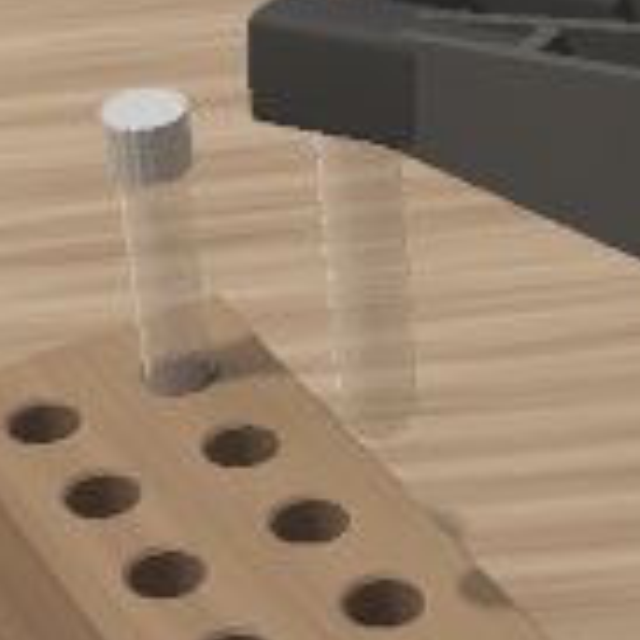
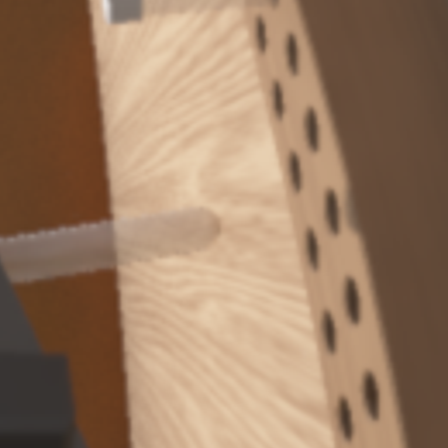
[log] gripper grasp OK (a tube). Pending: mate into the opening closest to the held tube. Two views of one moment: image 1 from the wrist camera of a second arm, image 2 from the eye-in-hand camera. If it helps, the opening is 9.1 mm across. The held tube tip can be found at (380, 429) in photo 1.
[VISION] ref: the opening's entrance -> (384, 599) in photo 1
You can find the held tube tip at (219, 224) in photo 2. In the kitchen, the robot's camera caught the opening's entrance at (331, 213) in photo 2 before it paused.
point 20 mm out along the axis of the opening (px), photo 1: (370, 450)
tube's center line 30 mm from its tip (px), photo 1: (362, 194)
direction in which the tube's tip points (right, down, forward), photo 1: [0.09, 0.78, 0.62]
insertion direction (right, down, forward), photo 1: [0.11, 0.82, 0.57]
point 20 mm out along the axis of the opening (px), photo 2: (230, 225)
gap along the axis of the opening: 22.4 mm
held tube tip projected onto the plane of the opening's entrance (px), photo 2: (333, 211)
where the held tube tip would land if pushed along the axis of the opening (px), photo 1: (395, 596)
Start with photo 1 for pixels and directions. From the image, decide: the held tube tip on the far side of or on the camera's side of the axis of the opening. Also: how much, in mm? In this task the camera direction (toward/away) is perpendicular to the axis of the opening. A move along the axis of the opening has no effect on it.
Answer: far side, 0.4 mm
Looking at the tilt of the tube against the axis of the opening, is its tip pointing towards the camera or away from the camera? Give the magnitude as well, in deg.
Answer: away, 4°
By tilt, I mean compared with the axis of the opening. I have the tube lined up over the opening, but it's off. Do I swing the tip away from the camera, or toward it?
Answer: Toward the camera.
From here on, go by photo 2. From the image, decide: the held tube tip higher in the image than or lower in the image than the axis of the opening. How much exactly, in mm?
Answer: higher, 0.3 mm
